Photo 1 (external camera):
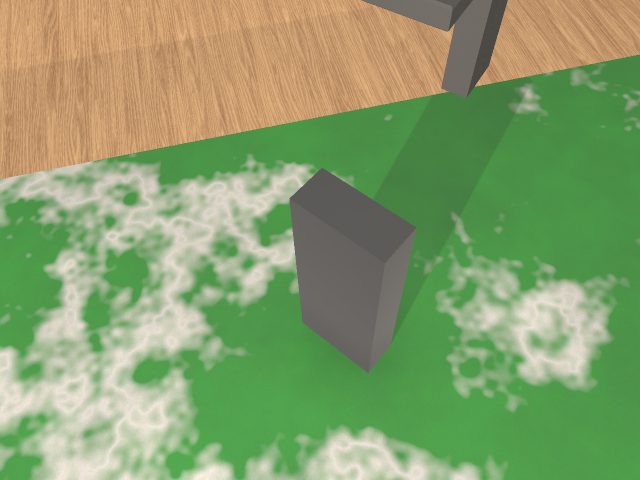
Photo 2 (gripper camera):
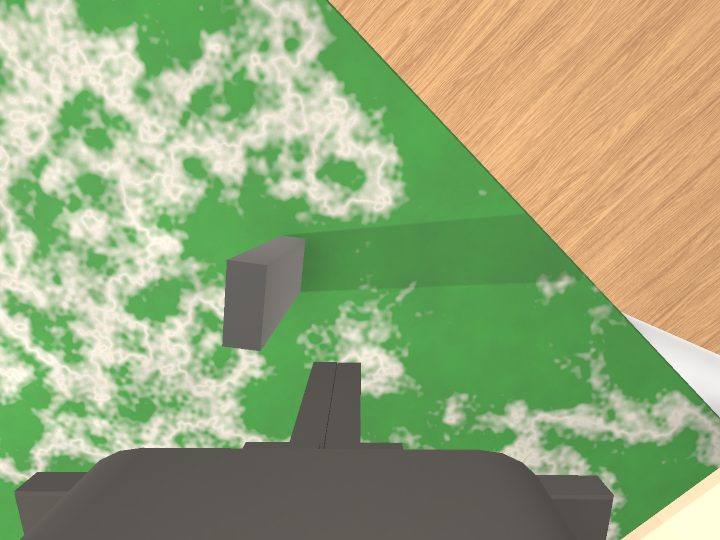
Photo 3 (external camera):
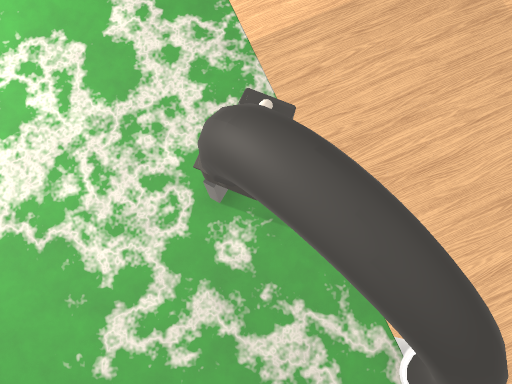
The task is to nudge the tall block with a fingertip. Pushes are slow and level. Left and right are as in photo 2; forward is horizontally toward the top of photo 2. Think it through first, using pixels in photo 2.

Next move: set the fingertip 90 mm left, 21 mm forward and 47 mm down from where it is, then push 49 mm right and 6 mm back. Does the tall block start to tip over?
Center of mass: (273, 280)
Path: (173, 289) to (265, 301)
The push is 100 mm up, and the edge of the base is 10 mm past the center of mass.
Tipping takes table friction over about 0.1, and most tables have more.
Answer: Yes.
